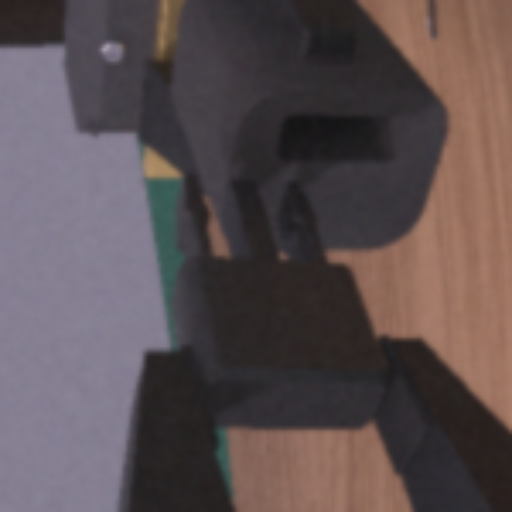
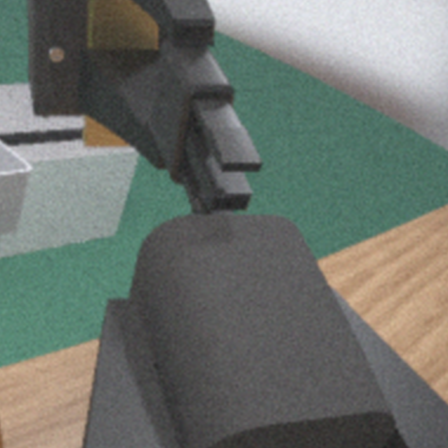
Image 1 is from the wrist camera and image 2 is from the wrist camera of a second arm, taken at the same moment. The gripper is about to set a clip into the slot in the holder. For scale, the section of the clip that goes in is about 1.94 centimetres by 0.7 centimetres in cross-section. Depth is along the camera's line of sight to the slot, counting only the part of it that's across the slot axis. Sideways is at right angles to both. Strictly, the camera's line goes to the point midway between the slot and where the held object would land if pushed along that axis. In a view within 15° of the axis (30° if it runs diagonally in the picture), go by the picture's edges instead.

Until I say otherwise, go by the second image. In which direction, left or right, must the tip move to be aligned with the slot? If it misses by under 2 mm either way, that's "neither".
Left
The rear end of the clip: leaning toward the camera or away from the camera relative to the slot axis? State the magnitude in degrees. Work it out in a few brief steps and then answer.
Tip at (232, 204)
30 mm back along its center line: (188, 108)
If it were straight, that would be at (187, 116)
The difference has a component of 7.0 px toward the camera
At about 4.1 px/mm, that's 7.0 / 4.1 = 1.7 mm
Its rear end leans asin(1.7 / 30) = 3° that way, so its tip points away from the camera
=> Toward, 3 degrees
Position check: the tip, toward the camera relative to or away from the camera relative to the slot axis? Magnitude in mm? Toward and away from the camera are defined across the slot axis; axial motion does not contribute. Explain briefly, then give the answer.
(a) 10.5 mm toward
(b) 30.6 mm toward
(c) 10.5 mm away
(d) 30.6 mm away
The second image: tip at (232, 204), slot at (175, 290)
The first image: tip at (237, 198), slot at (343, 138)
Let g be the gap along the axis, d the offset away from the second image's camera, and s the offset to the right in the second image
s ≈ 14.7 mm
In the second image it looks 10.7 mm out along the axis: 0.73 g - 0.68 d + 0.06 s = 10.7
In the first image it looks -1.0 mm out along the axis: 0.63 g + 0.72 d + 0.29 s = -1.0
Solving: g = 3.7 mm, d = -10.5 mm
=> a
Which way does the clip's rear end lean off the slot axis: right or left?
Right
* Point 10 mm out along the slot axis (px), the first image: (366, 177)
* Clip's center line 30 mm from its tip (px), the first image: (277, 345)
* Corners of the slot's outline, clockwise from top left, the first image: (284, 114), (409, 116), (396, 161), (274, 161)
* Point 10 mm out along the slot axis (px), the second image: (163, 253)
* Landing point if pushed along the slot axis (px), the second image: (238, 217)
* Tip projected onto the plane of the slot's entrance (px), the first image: (231, 183)
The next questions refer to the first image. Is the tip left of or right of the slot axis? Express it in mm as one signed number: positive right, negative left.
-17.9
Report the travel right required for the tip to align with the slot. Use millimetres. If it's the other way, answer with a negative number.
+17.9
